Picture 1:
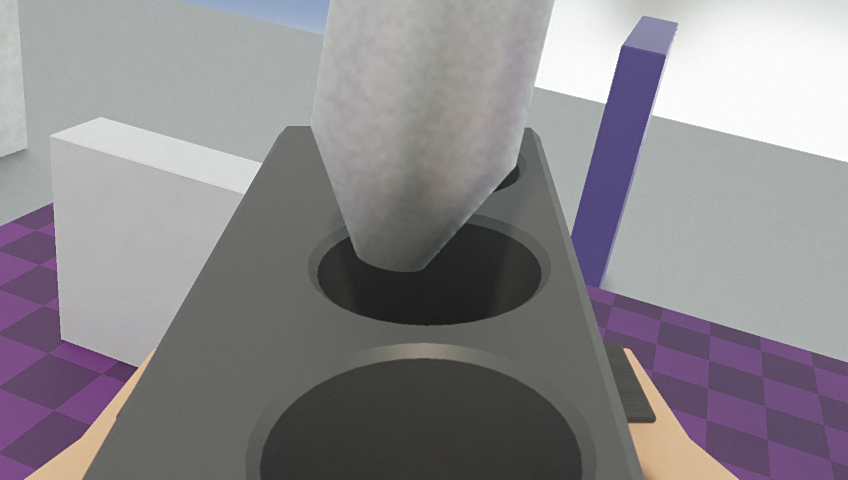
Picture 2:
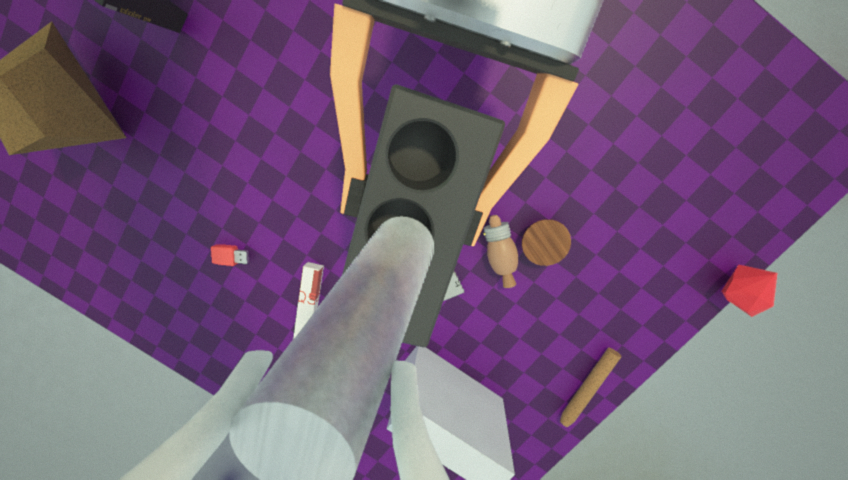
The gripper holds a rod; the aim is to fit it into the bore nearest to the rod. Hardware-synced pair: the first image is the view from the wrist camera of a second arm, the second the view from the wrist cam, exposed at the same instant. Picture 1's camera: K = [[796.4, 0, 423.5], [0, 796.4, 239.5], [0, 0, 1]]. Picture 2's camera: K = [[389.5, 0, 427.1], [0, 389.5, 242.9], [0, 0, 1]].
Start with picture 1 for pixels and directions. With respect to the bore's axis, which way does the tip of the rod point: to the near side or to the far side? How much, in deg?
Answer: 9 degrees to the near side
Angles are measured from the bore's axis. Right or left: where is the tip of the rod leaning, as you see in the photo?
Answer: left
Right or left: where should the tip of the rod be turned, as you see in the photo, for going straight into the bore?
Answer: right
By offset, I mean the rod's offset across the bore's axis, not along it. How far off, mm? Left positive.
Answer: 5 mm
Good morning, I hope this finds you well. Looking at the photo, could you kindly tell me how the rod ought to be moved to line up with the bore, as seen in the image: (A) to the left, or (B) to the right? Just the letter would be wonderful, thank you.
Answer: B
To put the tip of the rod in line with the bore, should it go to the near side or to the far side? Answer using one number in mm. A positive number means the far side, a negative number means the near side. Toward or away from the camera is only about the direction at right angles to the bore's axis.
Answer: 2
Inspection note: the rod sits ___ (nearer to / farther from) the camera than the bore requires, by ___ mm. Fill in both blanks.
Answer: Nearer to, 2 mm
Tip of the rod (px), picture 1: (391, 258)
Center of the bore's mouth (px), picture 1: (429, 259)
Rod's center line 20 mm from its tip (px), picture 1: (418, 118)
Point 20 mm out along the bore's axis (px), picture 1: (429, 126)
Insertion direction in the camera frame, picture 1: [0.00, 0.89, 0.45]
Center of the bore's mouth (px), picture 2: (399, 232)
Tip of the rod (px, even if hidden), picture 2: (411, 231)
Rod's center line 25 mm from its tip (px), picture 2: (399, 253)
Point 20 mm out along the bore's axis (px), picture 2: (399, 245)
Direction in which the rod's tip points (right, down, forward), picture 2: [0.17, -0.40, 0.90]
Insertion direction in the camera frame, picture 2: [-0.07, -0.31, 0.95]
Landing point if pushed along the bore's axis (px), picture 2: (411, 230)
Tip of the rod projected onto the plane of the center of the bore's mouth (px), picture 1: (391, 267)
